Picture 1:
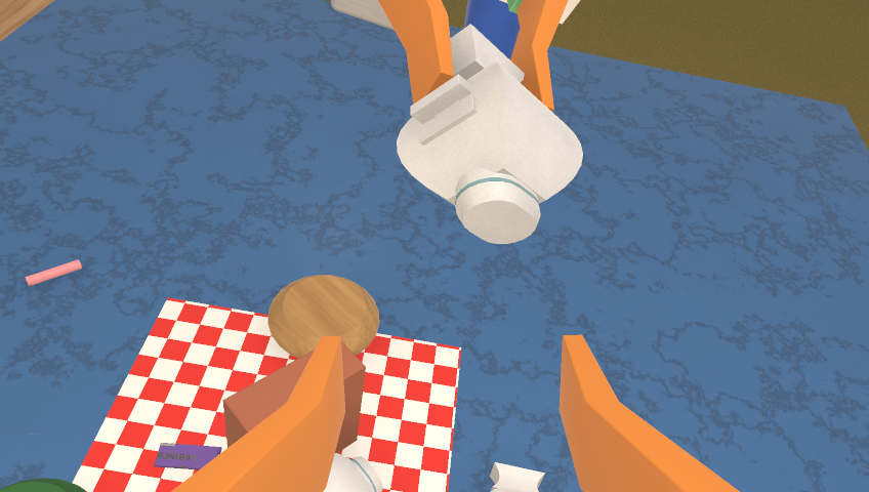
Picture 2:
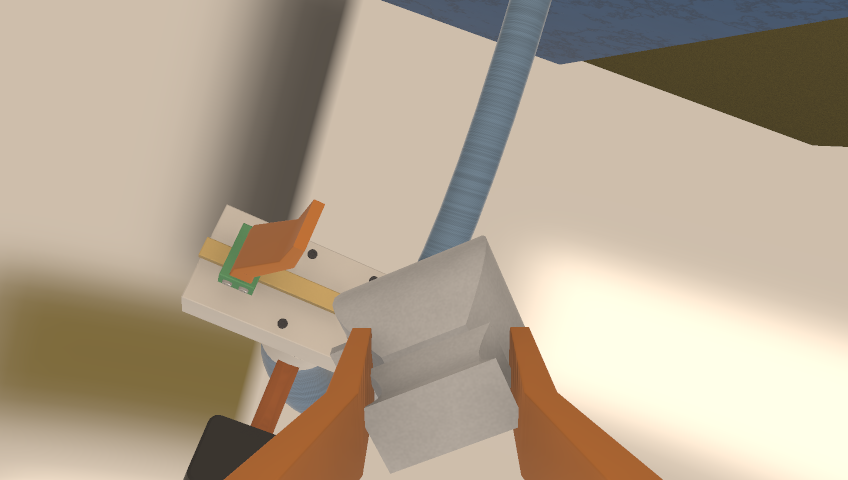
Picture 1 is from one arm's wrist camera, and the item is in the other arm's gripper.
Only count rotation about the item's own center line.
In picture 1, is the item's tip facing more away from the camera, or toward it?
Toward
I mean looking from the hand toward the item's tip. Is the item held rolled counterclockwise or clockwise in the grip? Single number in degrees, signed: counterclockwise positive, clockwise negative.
23
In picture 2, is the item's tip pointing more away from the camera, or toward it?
Away
